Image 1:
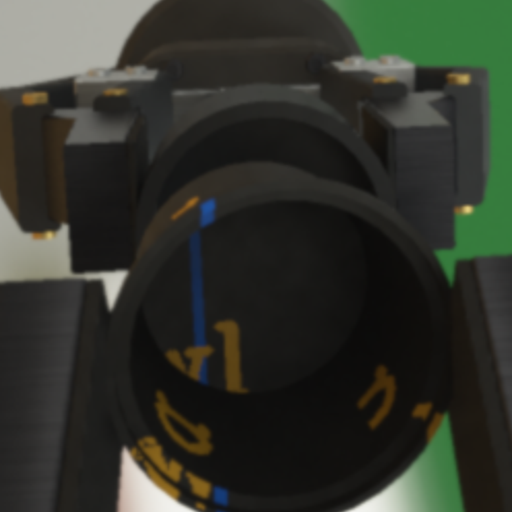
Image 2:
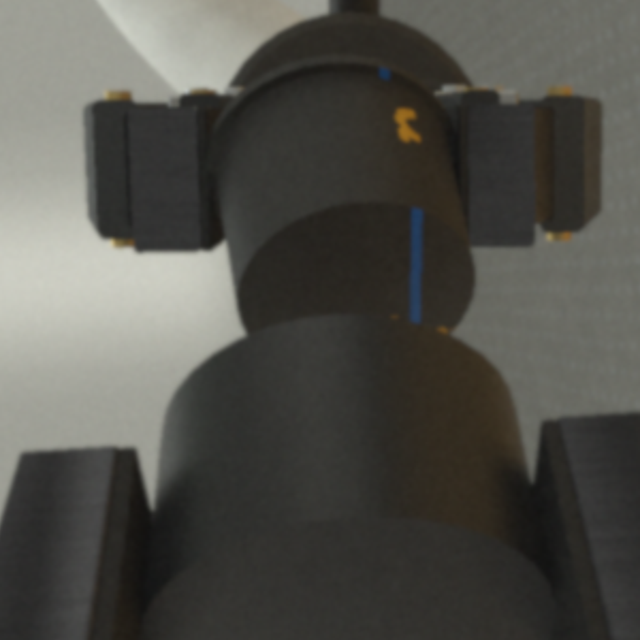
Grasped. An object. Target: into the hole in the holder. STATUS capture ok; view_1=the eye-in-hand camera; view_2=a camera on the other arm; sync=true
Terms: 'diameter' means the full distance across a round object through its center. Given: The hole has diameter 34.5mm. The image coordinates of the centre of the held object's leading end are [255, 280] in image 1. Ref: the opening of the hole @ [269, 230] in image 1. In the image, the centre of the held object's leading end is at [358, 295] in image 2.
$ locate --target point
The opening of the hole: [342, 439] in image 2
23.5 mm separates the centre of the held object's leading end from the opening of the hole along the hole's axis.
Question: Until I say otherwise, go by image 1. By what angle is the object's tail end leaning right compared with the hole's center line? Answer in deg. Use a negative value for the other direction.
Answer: 5

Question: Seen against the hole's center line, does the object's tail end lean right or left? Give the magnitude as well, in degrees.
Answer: right, 5°

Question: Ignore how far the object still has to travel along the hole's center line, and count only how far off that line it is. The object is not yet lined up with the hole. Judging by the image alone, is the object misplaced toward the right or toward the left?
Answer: Toward the left

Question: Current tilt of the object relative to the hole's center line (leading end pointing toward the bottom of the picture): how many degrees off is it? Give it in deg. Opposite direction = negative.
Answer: 0
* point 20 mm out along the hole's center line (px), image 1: [276, 267]
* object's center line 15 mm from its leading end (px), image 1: [271, 316]
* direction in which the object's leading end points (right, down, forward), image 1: [-0.21, -0.11, 0.97]
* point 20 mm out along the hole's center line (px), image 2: [335, 312]
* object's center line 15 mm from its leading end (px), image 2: [344, 220]
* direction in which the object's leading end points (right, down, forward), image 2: [0.18, 0.65, -0.74]
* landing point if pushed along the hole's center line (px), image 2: [368, 440]
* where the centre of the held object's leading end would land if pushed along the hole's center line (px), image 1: [249, 235]
